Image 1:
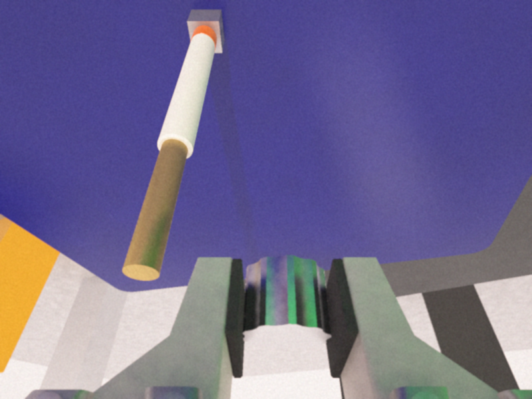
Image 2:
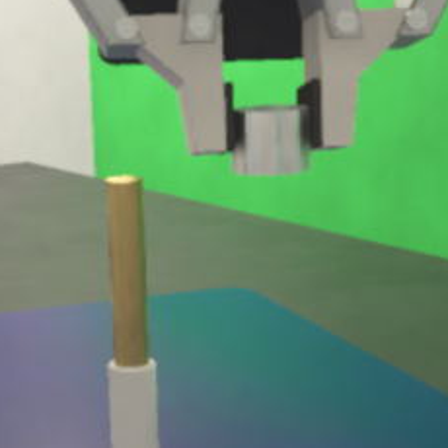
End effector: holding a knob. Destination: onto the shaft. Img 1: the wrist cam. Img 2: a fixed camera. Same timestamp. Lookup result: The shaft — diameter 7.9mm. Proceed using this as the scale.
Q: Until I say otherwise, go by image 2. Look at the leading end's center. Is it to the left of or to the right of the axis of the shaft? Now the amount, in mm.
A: Right, 31.5 mm
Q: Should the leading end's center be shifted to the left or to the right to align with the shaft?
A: Left
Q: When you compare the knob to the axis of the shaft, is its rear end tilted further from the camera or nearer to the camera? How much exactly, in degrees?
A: Nearer, 1°
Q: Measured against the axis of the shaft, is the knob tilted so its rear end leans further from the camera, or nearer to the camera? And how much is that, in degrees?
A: Nearer, 1°
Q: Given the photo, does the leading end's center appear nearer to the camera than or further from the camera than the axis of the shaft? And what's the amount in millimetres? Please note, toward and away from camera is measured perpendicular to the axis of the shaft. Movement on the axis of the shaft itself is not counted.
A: Further, 4.2 mm
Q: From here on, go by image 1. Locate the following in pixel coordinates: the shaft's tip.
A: (141, 273)
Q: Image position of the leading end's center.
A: (284, 273)
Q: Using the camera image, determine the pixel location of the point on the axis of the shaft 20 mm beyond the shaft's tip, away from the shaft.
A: (113, 374)
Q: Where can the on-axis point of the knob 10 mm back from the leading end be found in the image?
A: (285, 320)
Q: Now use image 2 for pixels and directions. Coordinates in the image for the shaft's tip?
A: (124, 179)
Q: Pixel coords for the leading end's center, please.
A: (270, 169)
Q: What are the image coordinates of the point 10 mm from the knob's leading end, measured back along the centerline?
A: (269, 123)
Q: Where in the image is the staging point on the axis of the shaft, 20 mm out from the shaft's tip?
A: (120, 84)
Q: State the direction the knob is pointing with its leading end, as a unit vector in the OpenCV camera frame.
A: [0.05, 0.97, 0.23]
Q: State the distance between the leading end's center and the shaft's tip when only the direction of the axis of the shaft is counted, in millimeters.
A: 0.6 mm
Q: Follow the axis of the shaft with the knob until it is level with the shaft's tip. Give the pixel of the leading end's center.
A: (270, 172)
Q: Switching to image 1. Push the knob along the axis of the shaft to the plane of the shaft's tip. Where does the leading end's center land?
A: (284, 271)
